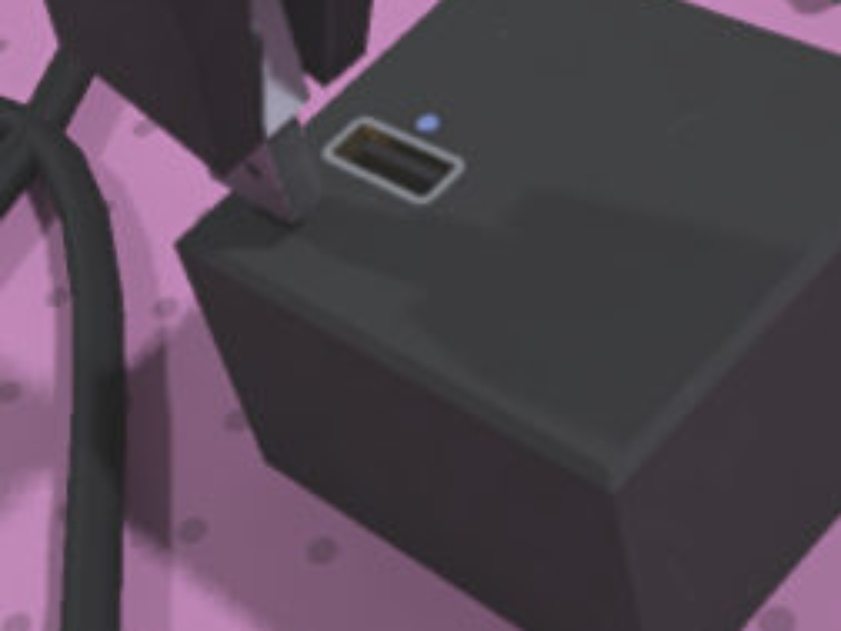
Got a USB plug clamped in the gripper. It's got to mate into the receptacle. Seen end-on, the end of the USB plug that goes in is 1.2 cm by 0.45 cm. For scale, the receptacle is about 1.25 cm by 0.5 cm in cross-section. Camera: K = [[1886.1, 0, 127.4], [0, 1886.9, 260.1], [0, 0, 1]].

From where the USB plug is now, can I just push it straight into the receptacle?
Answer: Not yet. Shift the USB plug 12 mm right and 2 mm to the far side. Then guide it straight in.

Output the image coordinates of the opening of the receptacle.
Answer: [392, 159]

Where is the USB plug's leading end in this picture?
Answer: [266, 187]

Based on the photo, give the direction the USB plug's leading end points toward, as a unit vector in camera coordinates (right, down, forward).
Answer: [0.30, 0.67, 0.68]

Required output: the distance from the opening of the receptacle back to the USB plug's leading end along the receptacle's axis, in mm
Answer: 3 mm

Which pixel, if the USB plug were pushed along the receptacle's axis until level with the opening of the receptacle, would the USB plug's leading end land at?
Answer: [274, 209]
